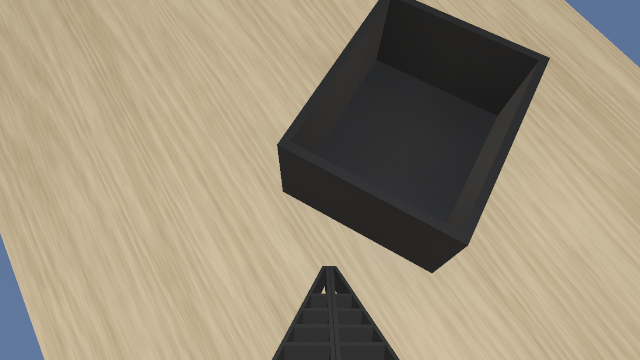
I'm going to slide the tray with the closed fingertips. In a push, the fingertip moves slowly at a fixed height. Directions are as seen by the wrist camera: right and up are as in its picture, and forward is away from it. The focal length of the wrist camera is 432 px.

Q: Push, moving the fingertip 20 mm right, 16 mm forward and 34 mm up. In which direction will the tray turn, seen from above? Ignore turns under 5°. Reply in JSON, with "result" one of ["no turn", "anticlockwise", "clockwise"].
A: {"result": "no turn"}
